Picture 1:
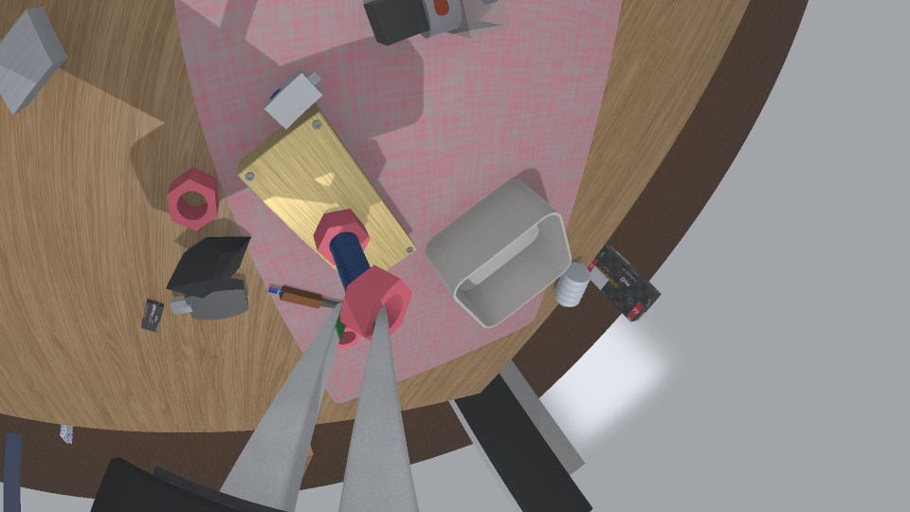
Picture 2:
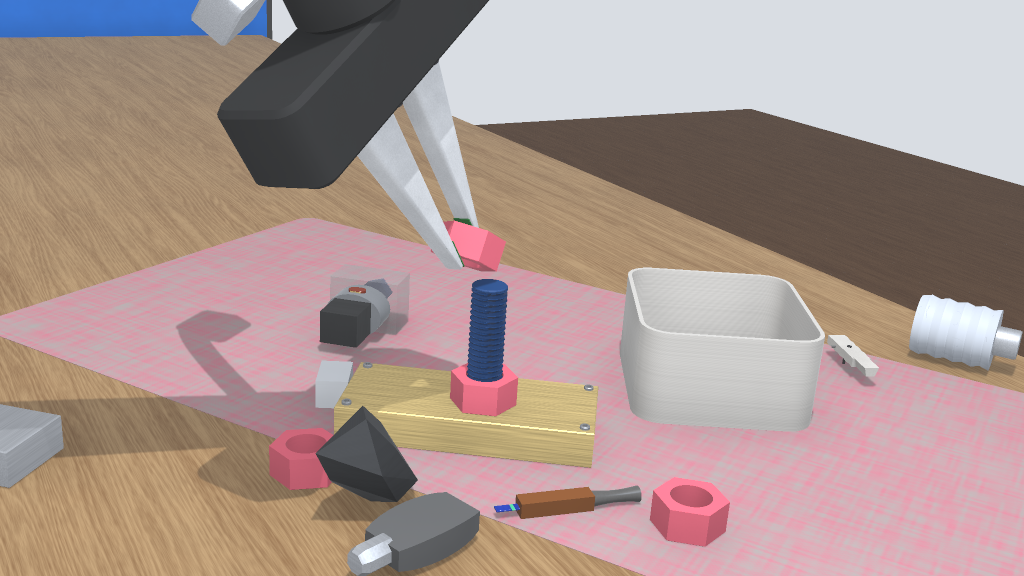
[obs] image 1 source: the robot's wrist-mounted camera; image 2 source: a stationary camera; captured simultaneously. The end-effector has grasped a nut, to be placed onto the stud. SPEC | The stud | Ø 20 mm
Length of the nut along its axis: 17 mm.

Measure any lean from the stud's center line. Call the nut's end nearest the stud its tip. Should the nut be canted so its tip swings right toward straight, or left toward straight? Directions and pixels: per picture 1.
Right

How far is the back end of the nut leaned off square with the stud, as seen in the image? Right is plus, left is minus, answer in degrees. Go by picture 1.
30.6°

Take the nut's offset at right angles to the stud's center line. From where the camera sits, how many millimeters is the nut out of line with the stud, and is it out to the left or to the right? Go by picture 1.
1.0 mm, to the left

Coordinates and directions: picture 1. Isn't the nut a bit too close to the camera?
Yes

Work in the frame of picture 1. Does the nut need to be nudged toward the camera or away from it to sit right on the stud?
Away from it

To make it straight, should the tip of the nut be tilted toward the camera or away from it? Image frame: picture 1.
The tip should be tilted 2.5° away from the camera.
